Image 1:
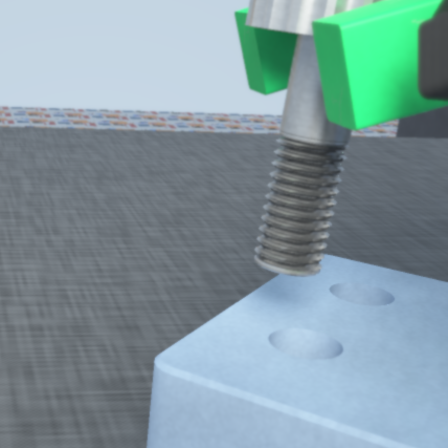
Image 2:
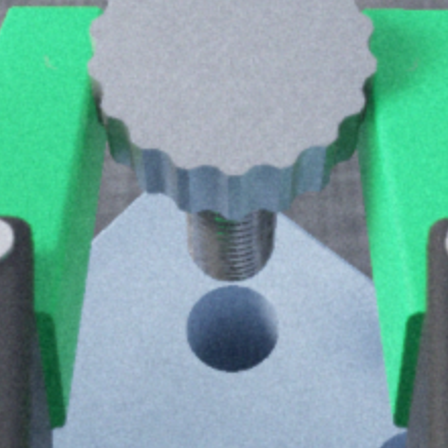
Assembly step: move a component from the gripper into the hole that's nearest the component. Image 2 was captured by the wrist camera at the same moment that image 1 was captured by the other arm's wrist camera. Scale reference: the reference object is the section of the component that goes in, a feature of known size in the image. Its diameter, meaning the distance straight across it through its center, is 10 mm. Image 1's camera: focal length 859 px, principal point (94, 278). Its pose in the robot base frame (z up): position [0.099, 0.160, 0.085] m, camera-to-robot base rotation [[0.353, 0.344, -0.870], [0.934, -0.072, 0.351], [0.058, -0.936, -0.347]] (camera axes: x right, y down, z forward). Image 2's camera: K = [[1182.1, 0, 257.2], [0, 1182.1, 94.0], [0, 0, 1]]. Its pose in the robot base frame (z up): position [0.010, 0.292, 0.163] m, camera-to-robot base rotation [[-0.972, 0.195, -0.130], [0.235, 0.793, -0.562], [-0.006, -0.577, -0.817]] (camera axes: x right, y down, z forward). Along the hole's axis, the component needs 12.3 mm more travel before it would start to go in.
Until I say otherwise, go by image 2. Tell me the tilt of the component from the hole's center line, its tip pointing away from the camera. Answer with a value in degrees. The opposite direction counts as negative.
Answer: 4.5
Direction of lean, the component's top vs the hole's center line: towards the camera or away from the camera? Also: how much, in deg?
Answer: 4.5° towards
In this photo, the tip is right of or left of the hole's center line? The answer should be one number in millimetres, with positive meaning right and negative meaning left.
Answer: 0.4
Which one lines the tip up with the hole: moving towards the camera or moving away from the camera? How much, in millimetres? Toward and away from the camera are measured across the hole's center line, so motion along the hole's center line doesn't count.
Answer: 4.7 mm towards
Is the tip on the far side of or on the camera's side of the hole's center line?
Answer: Far side
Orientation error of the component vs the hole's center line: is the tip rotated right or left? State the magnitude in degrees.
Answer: 1.3° left
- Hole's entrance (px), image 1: (305, 343)
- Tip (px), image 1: (286, 266)
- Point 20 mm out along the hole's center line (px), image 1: (325, 216)
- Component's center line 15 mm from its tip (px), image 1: (307, 164)
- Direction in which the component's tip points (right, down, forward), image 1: [-0.13, 0.94, 0.31]
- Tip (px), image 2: (231, 243)
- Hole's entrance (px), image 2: (232, 327)
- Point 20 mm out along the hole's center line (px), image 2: (228, 248)
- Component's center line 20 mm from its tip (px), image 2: (231, 160)
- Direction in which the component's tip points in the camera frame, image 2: [-0.02, 0.51, 0.86]
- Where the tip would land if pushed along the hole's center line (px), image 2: (233, 291)
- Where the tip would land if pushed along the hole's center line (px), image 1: (275, 343)
